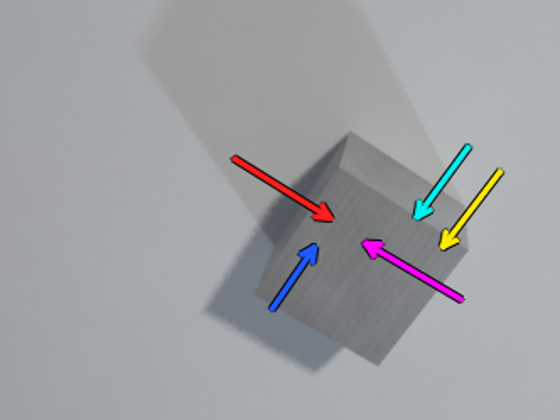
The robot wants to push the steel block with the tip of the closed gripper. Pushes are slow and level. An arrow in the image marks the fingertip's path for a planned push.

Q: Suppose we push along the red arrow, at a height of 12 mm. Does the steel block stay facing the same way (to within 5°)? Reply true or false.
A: true

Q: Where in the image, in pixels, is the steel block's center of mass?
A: (364, 248)

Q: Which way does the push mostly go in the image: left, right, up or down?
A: right

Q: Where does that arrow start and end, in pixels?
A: From (234, 158) to (330, 218)
